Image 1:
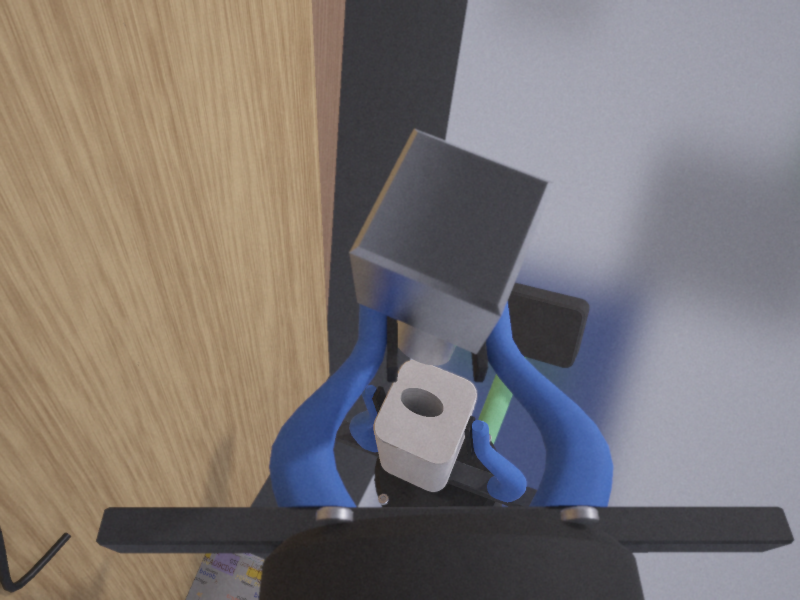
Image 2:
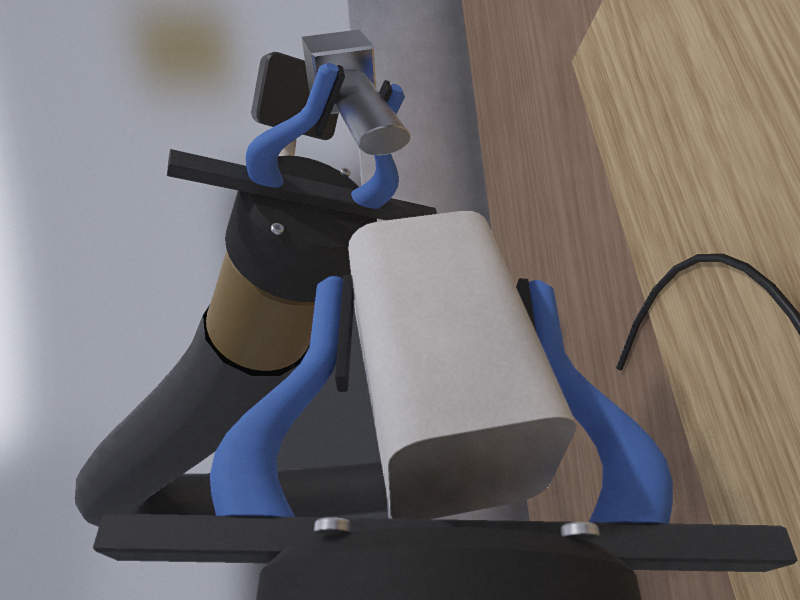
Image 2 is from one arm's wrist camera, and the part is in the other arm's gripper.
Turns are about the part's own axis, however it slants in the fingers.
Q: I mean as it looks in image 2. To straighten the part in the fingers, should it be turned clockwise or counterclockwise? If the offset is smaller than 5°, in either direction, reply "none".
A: Clockwise

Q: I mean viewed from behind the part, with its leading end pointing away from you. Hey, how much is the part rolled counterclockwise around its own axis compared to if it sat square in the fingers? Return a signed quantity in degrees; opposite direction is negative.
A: -24.2

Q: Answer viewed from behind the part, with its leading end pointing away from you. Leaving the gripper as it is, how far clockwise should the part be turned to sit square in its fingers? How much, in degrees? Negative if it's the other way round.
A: -24.2

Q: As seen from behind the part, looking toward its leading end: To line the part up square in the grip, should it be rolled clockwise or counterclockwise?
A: Counterclockwise
